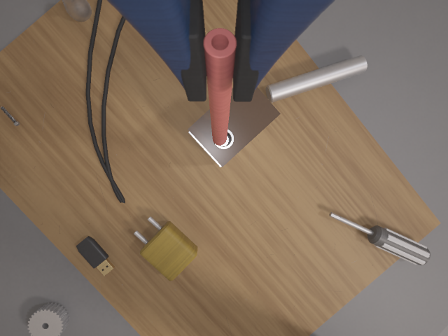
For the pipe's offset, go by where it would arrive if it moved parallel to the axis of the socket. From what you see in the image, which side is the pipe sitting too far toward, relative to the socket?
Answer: The left
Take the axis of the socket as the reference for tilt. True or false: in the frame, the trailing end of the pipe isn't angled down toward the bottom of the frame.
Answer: True
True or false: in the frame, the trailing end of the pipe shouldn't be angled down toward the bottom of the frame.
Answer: False
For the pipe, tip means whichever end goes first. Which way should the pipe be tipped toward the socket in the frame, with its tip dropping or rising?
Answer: rising
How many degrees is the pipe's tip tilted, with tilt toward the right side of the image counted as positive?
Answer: 2.1°
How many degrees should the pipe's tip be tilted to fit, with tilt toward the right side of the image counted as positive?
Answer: -2.1°
